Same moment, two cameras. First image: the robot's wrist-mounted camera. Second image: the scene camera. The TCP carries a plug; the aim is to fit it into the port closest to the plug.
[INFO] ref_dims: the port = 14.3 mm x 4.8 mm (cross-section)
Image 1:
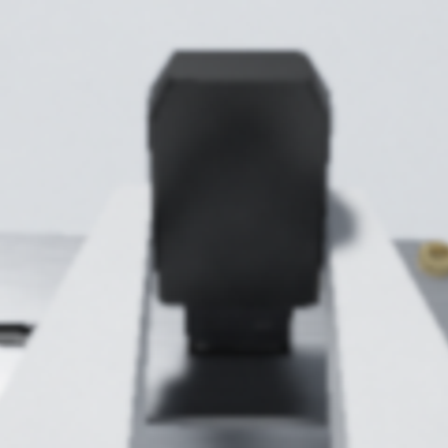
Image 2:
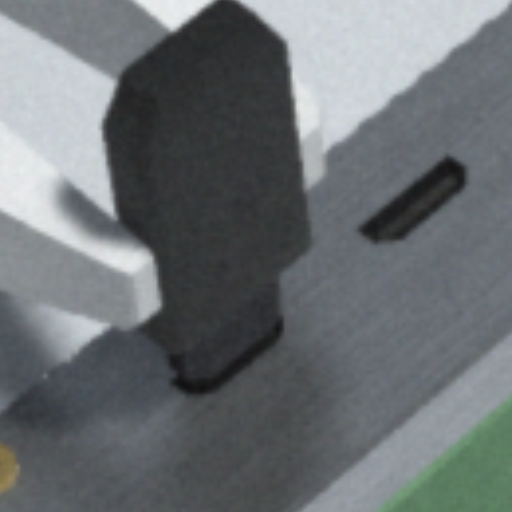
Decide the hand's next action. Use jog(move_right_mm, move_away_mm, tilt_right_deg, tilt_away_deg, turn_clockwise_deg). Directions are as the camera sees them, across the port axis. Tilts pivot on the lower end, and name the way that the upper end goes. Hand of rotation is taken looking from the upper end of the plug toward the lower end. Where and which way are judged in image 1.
jog(0.1, -0.1, 0, 0, 0)
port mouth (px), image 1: [239, 342]
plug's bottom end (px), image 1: [238, 331]
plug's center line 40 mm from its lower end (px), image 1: [239, 110]
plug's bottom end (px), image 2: [231, 340]
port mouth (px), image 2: [232, 354]
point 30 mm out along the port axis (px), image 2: [205, 170]
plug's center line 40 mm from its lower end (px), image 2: [195, 90]
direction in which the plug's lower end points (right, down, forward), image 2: [0.03, 0.65, 0.76]
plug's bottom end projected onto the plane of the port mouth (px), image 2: [233, 354]
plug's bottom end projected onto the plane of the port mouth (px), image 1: [238, 342]
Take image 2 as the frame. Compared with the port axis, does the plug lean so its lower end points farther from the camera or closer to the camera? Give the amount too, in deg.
0°
